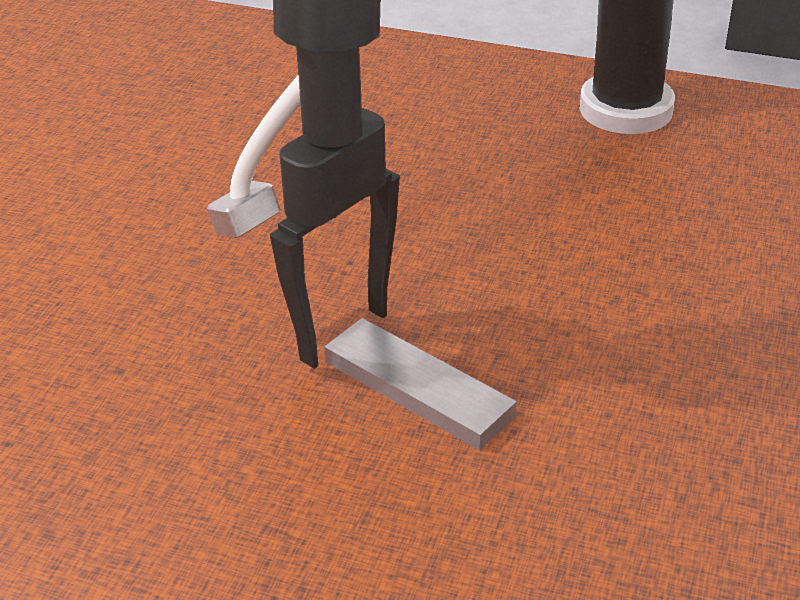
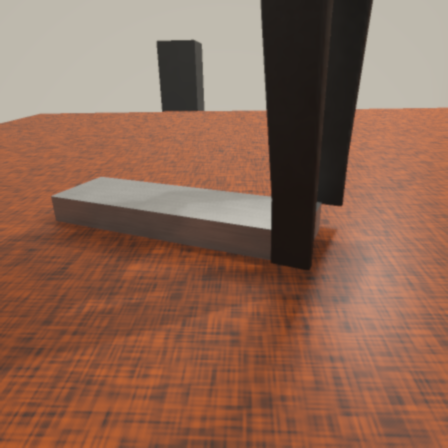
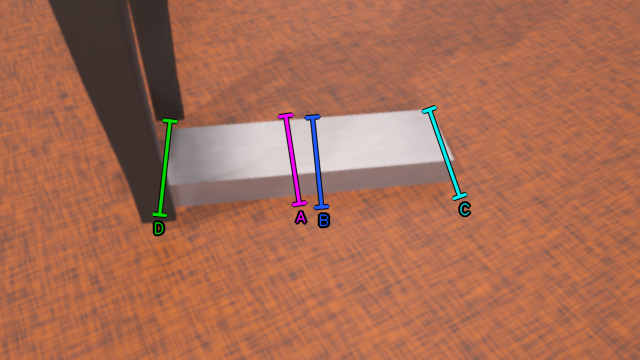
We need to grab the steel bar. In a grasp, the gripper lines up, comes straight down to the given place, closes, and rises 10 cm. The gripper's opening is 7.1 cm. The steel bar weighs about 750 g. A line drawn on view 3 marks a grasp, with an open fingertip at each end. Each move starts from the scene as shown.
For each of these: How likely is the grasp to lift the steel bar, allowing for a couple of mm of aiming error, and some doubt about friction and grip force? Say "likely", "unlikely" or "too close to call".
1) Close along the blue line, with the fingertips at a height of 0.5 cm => likely
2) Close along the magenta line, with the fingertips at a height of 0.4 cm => likely
